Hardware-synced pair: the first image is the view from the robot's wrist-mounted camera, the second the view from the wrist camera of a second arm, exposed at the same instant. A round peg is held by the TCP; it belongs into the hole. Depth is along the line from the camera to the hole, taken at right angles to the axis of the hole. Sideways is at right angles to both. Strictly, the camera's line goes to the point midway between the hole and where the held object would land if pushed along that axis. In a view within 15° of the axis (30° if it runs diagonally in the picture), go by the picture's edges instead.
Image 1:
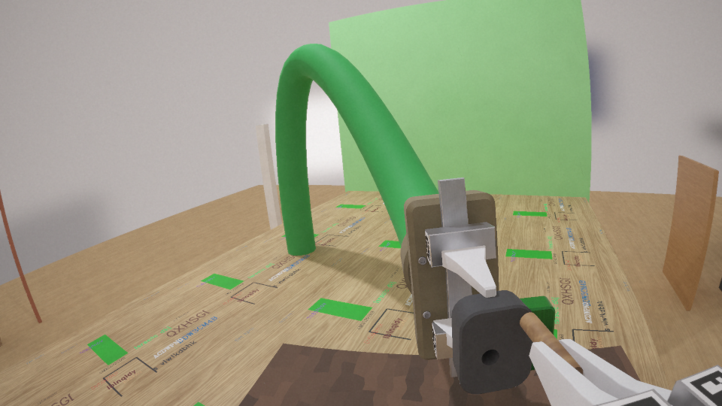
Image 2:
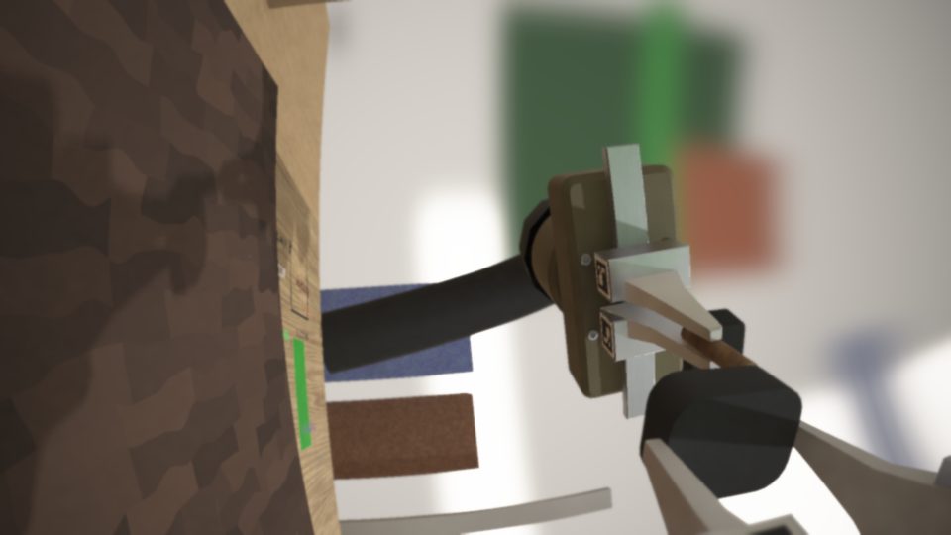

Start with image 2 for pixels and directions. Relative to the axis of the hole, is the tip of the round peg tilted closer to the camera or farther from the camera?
Farther
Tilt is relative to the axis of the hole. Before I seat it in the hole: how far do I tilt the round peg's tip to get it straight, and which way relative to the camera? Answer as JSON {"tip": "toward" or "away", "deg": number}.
{"tip": "toward", "deg": 6}
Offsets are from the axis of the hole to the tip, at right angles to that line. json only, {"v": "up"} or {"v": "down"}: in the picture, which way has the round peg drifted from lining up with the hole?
{"v": "up"}
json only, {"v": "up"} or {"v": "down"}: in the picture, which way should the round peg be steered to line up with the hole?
{"v": "down"}
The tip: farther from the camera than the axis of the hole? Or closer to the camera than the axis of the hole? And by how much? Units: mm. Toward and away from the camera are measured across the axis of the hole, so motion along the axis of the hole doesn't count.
Farther, 2 mm
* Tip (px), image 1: (528, 320)
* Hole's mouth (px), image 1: (490, 357)
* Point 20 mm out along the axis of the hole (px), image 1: (505, 387)
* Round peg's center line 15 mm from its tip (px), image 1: (545, 342)
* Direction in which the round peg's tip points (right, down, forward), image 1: [0.01, -0.19, 0.98]
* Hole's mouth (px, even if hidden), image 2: (700, 427)
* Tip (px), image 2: (749, 373)
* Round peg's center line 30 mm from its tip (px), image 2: (695, 336)
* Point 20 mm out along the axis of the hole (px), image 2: (673, 396)
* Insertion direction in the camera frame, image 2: [0.00, 0.18, -0.98]
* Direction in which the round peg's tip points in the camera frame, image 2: [0.09, 0.22, -0.97]
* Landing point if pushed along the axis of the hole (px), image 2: (753, 376)
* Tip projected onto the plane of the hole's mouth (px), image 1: (525, 318)
